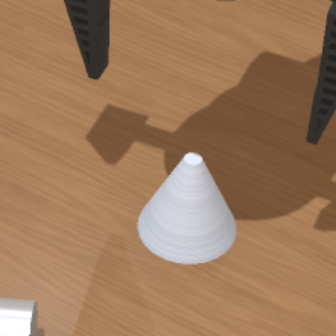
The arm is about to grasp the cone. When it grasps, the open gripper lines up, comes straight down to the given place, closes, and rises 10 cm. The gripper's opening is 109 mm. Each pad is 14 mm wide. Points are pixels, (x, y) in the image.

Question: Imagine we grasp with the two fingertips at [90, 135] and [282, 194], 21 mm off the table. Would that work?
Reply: No.
